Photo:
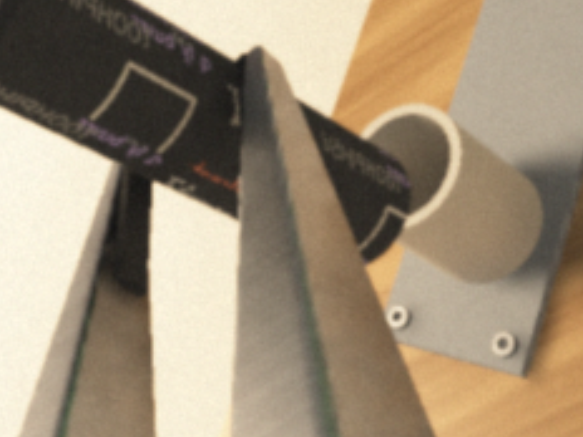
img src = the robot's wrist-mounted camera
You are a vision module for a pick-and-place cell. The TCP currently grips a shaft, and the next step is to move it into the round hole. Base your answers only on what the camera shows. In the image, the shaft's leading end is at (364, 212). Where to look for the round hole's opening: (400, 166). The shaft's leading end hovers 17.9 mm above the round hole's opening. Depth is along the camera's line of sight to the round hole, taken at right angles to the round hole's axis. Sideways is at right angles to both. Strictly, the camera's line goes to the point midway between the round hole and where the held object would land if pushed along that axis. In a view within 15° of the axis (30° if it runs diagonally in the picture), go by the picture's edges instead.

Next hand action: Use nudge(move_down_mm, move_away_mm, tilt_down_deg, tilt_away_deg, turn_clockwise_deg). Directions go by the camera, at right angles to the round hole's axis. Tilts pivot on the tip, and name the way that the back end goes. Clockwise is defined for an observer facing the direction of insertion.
nudge(-11.6, 14.5, -3, -1, 0)
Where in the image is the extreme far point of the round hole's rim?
(363, 143)
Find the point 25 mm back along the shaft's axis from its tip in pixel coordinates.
(279, 165)
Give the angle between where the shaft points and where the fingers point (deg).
74°
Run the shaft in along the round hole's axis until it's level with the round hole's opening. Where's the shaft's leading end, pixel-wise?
(415, 243)
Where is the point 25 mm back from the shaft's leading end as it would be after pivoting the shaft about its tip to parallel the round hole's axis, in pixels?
(284, 162)
